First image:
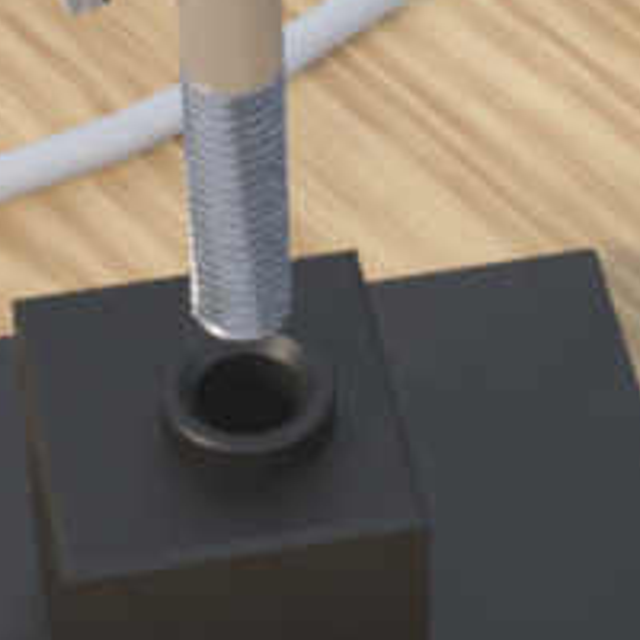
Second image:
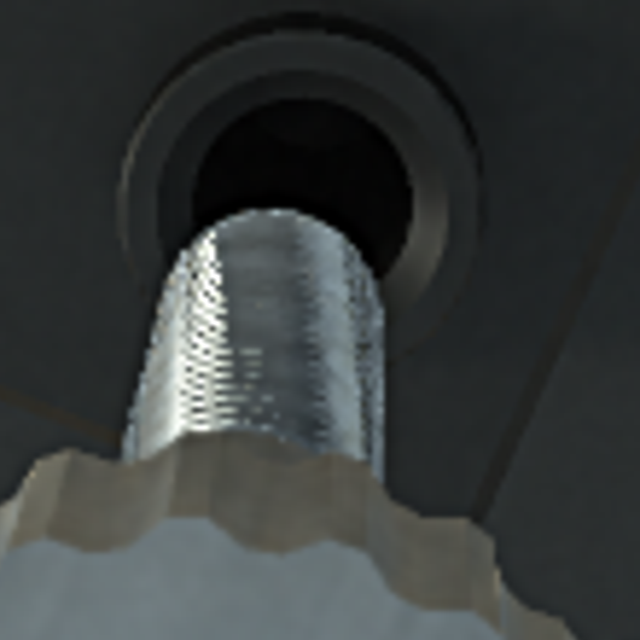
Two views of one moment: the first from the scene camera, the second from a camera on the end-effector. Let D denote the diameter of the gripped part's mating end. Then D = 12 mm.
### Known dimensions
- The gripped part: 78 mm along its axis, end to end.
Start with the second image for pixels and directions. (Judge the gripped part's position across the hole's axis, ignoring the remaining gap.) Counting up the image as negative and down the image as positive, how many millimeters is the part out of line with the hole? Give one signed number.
+2 mm
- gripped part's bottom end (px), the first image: [242, 305]
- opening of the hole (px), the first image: [247, 382]
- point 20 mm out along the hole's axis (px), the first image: [242, 270]
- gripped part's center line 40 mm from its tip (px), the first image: [232, 64]
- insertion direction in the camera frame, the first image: [-0.02, 0.70, 0.71]
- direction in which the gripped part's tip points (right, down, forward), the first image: [-0.02, 0.70, 0.71]
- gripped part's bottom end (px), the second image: [272, 311]
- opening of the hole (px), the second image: [302, 213]
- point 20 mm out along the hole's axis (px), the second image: [292, 300]
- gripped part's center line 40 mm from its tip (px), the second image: [240, 555]
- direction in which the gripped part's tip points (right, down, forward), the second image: [-0.04, -0.24, 0.97]
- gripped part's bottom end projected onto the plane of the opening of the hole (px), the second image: [281, 240]
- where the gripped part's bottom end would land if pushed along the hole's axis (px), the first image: [246, 394]

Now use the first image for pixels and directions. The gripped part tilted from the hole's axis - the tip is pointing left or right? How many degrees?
0°

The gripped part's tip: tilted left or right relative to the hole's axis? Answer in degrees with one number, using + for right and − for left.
0
